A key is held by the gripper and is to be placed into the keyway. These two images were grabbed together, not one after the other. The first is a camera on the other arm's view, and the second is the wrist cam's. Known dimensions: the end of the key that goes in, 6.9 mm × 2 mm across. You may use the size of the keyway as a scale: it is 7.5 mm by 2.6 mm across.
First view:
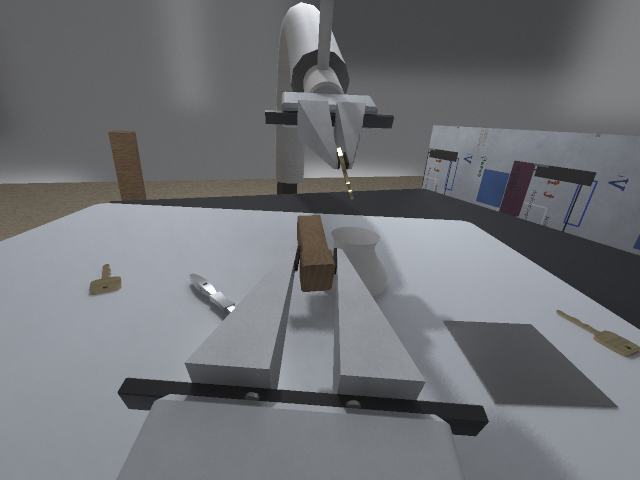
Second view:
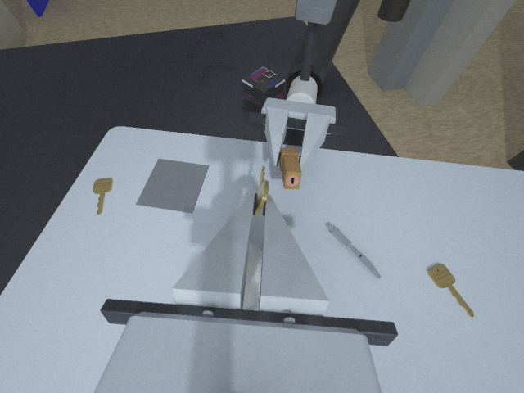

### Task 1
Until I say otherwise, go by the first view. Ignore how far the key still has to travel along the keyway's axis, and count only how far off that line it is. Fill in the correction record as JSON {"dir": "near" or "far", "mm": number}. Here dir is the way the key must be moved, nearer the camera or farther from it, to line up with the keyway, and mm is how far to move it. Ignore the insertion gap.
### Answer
{"dir": "far", "mm": 8.3}
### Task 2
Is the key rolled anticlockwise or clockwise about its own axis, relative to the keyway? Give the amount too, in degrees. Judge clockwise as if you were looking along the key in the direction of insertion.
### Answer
Can't tell exactly from this view: somewhere between 38° clockwise and 8° clockwise. A closer look or another angle would help.
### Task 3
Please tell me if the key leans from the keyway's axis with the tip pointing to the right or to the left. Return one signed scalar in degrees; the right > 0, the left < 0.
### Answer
-4
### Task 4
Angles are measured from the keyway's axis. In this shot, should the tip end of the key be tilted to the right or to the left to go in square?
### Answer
It should be tilted to the right.
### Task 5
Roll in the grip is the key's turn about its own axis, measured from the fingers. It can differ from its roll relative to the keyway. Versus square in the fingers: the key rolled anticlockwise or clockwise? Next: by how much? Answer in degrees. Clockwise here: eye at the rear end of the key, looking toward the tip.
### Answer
Hard to tell from this view: somewhere between 29° clockwise and 1° anticlockwise. I'd look again from closer, or from another side.
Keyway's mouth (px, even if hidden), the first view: [308, 227]
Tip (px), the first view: [352, 198]
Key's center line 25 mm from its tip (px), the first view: [346, 177]
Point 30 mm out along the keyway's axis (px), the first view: [303, 201]
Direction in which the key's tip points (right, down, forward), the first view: [0.08, 0.69, -0.72]
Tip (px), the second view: [263, 167]
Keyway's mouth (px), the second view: [292, 180]
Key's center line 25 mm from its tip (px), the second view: [261, 183]
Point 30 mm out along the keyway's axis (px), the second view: [296, 200]
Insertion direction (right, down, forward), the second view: [-0.01, -0.63, 0.78]
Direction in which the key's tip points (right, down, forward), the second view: [0.05, -0.62, 0.79]
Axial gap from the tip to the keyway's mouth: 6.6 mm
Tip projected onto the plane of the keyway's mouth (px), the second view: [263, 163]
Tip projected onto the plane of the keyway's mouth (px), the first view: [354, 203]
